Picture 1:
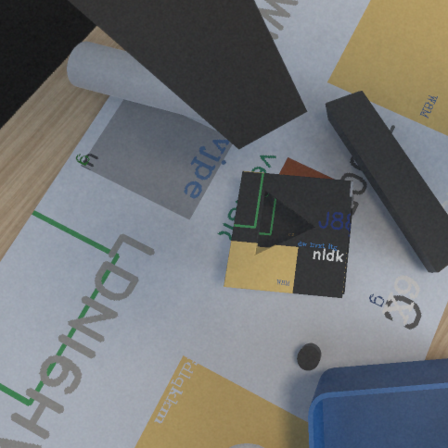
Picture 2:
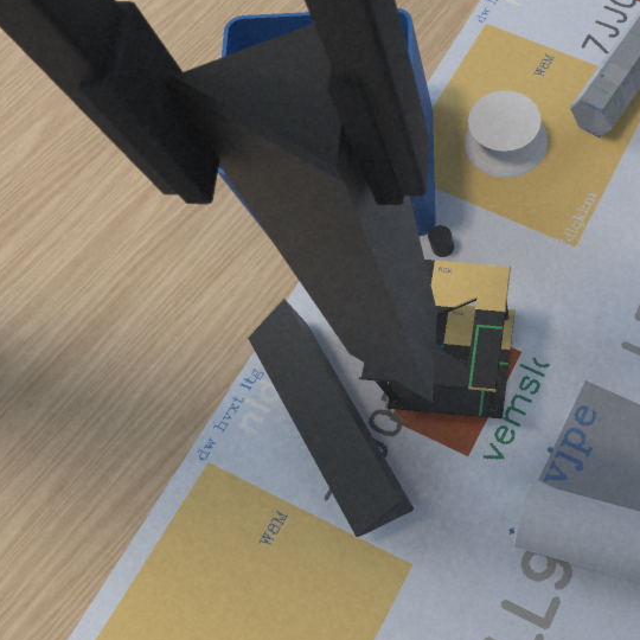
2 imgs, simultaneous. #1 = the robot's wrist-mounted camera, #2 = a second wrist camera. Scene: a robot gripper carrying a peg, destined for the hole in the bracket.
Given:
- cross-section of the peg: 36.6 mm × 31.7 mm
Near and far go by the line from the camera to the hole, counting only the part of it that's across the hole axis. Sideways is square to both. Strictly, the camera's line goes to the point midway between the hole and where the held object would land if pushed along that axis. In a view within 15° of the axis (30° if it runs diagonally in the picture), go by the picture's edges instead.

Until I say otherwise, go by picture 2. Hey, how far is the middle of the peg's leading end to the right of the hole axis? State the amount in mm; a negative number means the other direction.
-22.2
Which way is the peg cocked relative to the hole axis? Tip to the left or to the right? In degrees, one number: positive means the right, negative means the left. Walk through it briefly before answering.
Tip at (407, 356)
50 mm back along its center line: (383, 301)
If it were straight, that would be at (373, 299)
The difference has a component of 8.5 px to the right
At about 3.36 px/mm, that's 8.5 / 3.36 = 2.5 mm
Its rear end leans asin(2.5 / 50) = 3° that way, so its tip points to the left
Final answer: -3
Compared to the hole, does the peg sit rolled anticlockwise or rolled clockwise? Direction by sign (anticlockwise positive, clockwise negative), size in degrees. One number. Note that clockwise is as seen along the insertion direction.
5
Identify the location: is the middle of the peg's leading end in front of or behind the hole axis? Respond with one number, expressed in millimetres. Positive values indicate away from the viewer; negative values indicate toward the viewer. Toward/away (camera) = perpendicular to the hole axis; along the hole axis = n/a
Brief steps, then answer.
Tip at (407, 356), hole at (450, 329)
Gap along the axis ≈ 81.3 mm
Pushed straight in, it lands at (440, 411)
Its miss has a component of 70.5 px toward the viewer
Scale that way ≈ 1.84 px/mm
Offset = 70.5 / 1.84 = 38.3 mm
Final answer: -38.3
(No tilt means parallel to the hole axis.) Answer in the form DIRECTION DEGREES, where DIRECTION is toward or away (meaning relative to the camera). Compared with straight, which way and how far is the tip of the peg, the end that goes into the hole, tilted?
away 2
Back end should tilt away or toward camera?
away
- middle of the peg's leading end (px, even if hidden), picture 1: (264, 113)
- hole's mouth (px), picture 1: (278, 223)
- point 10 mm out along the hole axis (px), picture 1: (275, 221)
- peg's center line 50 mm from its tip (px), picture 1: (232, 70)
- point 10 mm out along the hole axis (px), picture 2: (448, 322)
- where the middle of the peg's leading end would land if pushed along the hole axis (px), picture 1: (287, 153)
